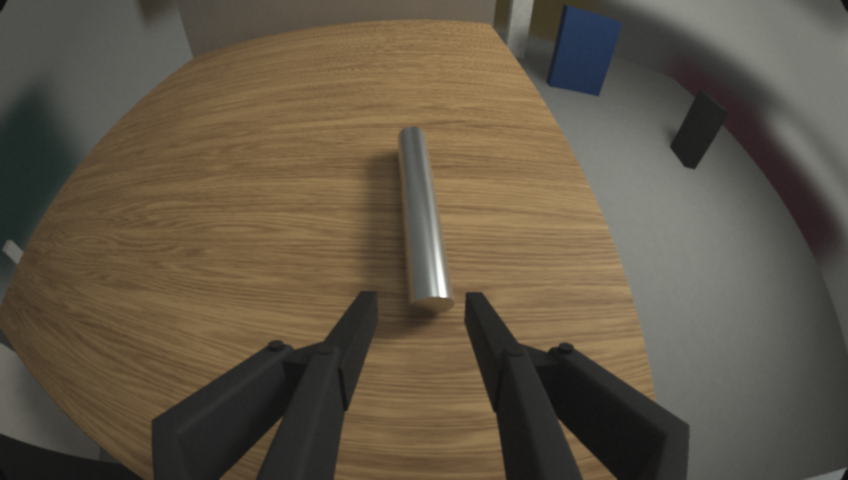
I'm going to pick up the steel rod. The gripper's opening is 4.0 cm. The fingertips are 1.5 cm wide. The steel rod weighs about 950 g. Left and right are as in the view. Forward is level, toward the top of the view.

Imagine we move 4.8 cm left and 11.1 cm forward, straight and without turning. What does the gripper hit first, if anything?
Nothing
